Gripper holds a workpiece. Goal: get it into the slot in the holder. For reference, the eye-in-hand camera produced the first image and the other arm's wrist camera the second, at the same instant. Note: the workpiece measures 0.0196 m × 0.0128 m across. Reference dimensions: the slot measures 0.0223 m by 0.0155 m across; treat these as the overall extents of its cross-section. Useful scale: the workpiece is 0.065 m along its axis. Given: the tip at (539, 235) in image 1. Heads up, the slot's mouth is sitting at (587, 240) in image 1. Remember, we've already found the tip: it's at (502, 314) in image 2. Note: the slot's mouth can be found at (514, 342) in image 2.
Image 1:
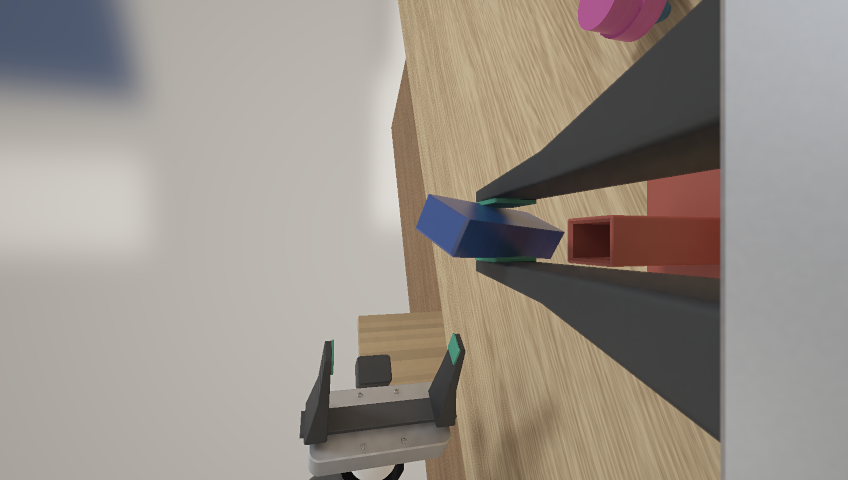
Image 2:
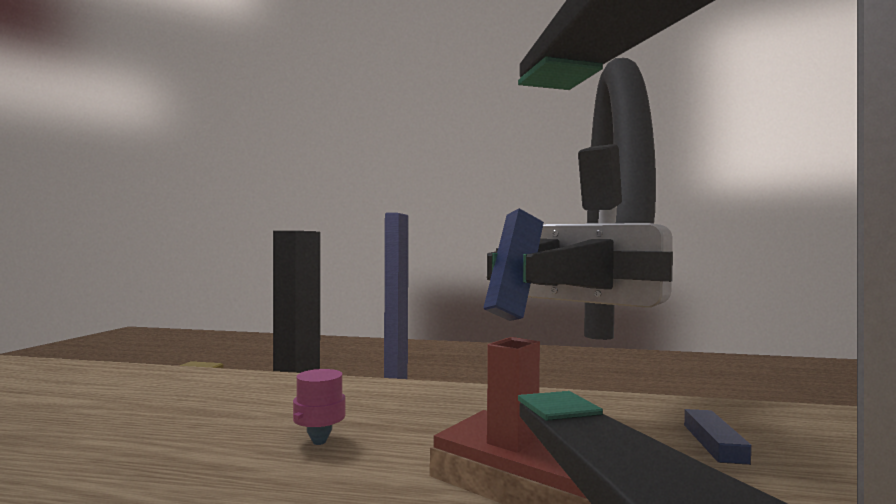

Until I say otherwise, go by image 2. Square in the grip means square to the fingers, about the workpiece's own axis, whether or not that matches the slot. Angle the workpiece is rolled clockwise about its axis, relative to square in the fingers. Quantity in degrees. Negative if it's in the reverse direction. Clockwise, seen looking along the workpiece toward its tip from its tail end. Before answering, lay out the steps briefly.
Across its tip, its midline runs from (490, 308) to (515, 320)
Square in the fingers, that would run from (495, 308) to (509, 320)
So it's rolled about 28° clockwise
Answer: 28
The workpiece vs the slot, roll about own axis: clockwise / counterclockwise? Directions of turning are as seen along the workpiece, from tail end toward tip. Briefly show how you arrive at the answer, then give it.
Across its tip, its midline runs from (490, 308) to (515, 320)
Matched to the slot, that would run from (495, 308) to (509, 320)
So it's rolled about 27° clockwise
Answer: Clockwise
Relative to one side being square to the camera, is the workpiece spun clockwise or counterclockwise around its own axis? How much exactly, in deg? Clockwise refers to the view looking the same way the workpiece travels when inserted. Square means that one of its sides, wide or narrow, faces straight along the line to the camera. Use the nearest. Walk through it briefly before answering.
Across its tip, its midline runs from (490, 308) to (515, 320)
Square to the camera, that would run from (487, 310) to (518, 318)
So it's rolled about 32° counterclockwise
Answer: Counterclockwise, 32°
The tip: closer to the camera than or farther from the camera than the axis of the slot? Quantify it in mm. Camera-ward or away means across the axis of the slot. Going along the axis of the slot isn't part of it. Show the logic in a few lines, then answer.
Image 2: tip at (502, 314), slot at (514, 342)
Image 1: tip at (539, 235), slot at (587, 240)
Let g be the gap along the axis, d the offset away from image 2's camera, and s the offset to the right in image 2
s ≈ -6.7 mm
In image 2 it looks 15.5 mm out along the axis: 0.98 g + 0.21 d = 15.5
In image 1 it looks 19.1 mm out along the axis: 0.76 g - 0.56 d - 0.31 s = 19.1
Solving: g = 17.3 mm, d = -6.9 mm
Answer: Closer, 6.9 mm
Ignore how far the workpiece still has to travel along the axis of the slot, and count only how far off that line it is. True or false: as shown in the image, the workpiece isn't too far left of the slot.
False
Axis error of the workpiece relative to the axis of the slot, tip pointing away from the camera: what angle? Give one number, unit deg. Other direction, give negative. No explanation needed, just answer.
-27
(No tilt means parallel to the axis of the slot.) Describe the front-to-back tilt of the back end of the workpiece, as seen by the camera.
Leaning away from the camera
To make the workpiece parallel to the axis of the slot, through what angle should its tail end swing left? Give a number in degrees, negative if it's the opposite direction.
12
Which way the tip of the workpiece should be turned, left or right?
It should be turned to the right.
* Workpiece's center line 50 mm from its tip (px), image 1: (468, 227)
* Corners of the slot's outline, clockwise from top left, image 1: (570, 223), (607, 221), (607, 260), (570, 257)
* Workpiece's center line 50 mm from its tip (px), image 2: (520, 237)
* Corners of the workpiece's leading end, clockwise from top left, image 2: (485, 310), (495, 307), (520, 318), (509, 321)
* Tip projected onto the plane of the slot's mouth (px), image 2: (502, 344)
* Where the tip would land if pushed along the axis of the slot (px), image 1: (573, 235)
